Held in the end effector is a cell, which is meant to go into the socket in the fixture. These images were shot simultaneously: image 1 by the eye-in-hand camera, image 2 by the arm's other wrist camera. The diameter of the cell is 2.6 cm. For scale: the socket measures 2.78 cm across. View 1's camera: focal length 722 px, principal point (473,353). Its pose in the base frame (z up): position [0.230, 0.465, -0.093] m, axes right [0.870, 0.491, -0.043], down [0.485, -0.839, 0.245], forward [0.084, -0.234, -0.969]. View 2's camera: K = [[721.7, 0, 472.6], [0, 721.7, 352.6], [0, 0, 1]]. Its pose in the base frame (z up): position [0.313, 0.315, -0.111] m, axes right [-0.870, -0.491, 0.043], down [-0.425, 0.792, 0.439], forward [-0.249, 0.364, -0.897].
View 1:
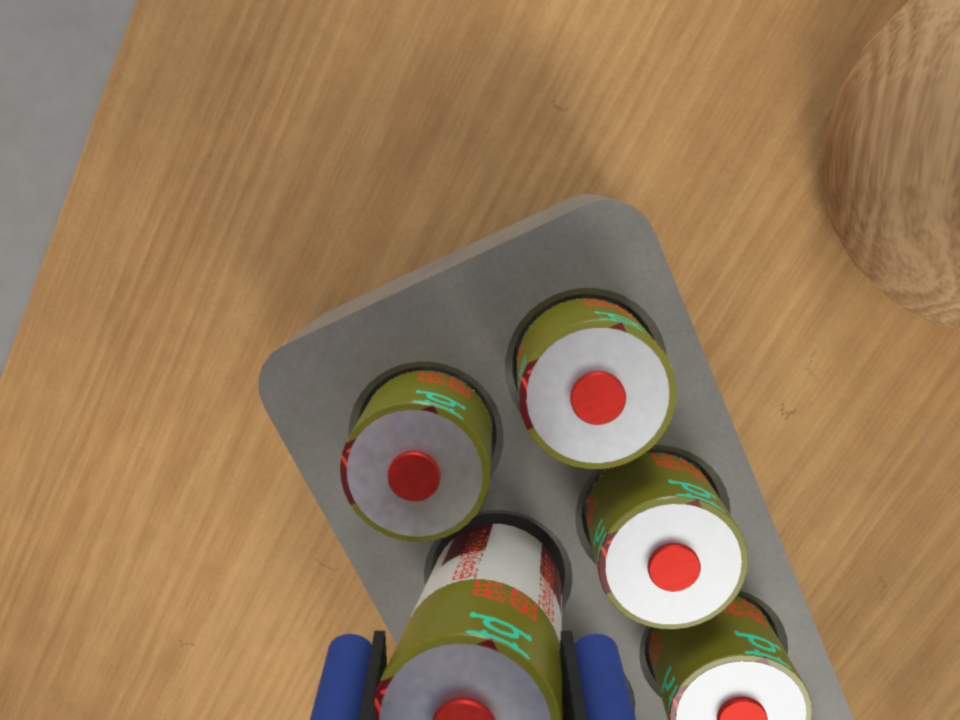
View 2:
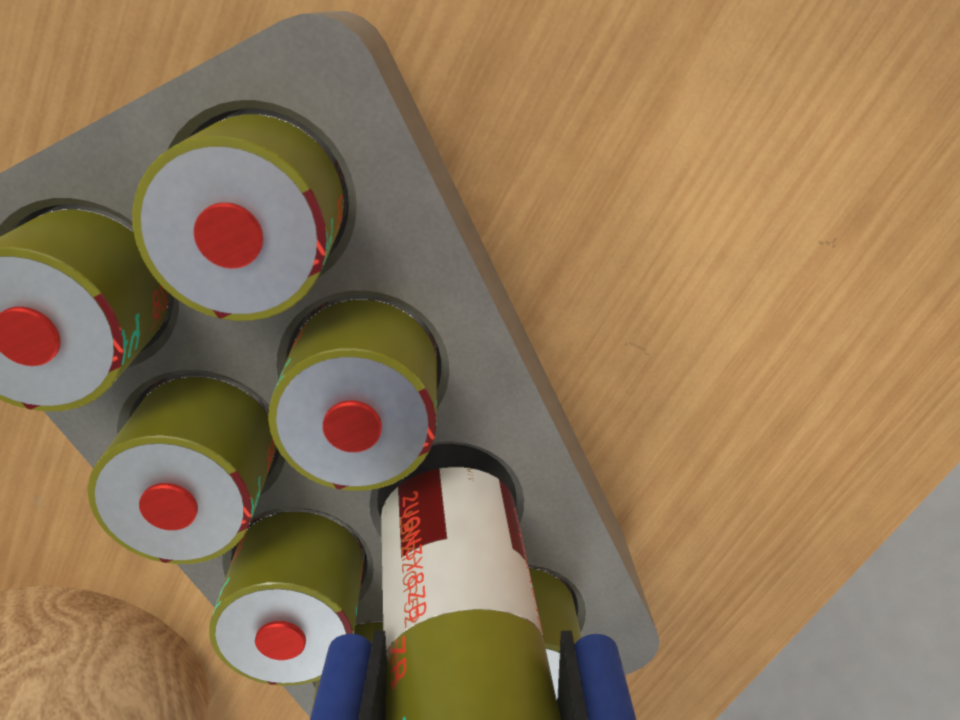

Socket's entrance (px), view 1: (497,578)
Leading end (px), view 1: (496,586)
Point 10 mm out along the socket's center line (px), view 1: (497,606)
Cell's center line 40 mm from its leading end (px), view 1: (473,689)
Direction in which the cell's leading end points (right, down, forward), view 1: [0.12, -0.06, 0.99]
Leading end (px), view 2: (448,513)
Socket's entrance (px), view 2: (447,506)
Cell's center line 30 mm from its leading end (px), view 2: (465,656)
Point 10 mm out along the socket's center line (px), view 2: (447,540)
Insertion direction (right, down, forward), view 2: [-0.04, -0.44, 0.90]
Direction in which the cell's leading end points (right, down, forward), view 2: [-0.12, -0.59, 0.80]
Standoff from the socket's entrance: 2 mm
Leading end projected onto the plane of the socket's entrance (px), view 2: (448,505)
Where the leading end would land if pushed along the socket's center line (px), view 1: (496,579)
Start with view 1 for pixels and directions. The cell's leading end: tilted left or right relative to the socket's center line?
Right
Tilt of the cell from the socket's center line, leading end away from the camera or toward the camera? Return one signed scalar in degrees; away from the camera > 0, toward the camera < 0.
11
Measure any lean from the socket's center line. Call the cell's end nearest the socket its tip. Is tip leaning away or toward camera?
away
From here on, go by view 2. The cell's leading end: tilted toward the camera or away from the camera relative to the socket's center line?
Toward
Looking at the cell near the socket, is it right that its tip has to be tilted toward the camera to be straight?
No
